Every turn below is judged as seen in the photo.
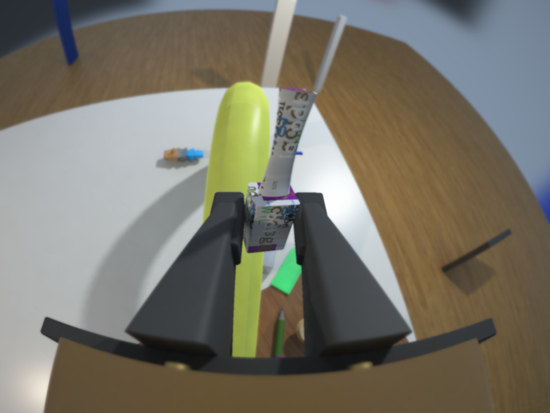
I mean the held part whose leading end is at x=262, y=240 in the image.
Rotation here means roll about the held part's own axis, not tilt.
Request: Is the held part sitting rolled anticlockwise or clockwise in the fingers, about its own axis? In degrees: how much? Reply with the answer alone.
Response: anticlockwise, 15°
